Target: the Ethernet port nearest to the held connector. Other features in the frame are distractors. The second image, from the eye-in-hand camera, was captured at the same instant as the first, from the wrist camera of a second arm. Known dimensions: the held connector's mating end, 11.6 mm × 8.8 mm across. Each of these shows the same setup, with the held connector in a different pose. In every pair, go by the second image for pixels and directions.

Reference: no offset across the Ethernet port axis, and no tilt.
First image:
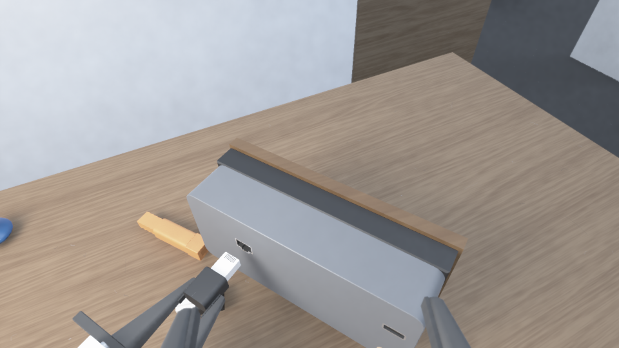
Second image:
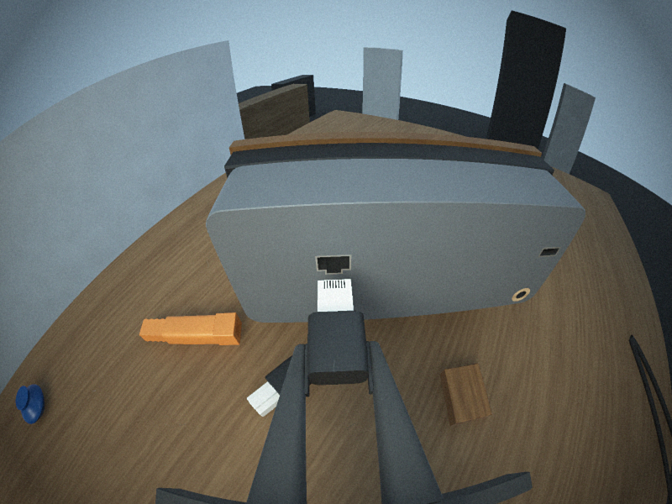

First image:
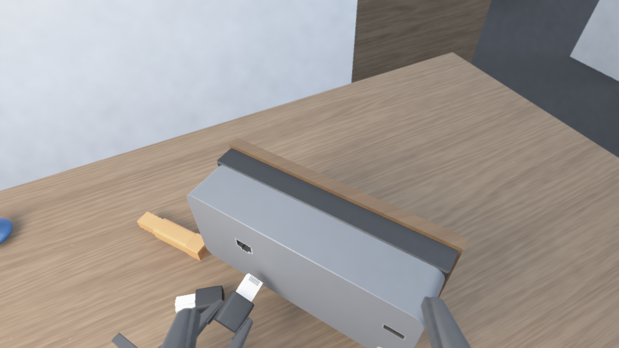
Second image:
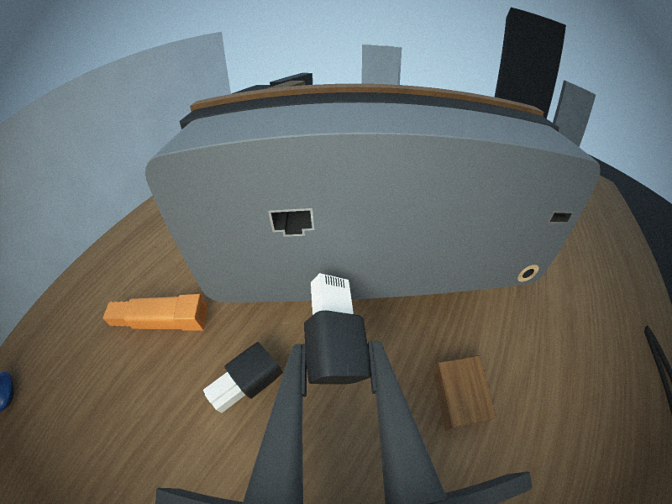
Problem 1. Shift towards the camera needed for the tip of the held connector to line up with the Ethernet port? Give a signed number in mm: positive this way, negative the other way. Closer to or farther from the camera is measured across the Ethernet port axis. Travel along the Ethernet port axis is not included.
+21.0
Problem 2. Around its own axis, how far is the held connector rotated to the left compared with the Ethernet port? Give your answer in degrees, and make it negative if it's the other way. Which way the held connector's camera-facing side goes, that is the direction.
-32
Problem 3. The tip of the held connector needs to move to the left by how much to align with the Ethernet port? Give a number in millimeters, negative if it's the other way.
+13.3
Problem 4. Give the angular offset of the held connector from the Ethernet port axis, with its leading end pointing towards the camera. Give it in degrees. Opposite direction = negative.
+8

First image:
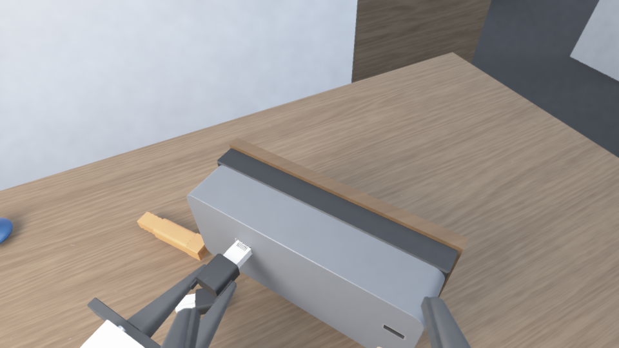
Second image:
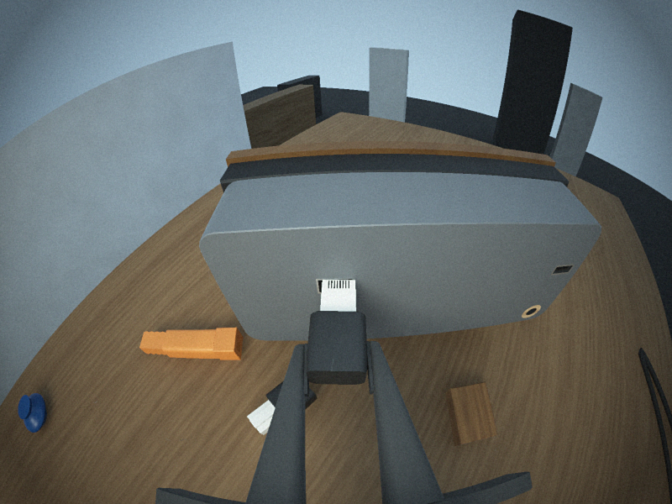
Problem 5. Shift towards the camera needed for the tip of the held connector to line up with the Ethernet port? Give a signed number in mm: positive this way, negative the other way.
-0.8
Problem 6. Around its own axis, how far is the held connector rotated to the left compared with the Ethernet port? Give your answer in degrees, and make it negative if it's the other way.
-1
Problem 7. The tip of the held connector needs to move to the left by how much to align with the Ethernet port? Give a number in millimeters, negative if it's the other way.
+1.3
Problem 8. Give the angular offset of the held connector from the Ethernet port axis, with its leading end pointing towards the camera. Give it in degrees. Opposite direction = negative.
0
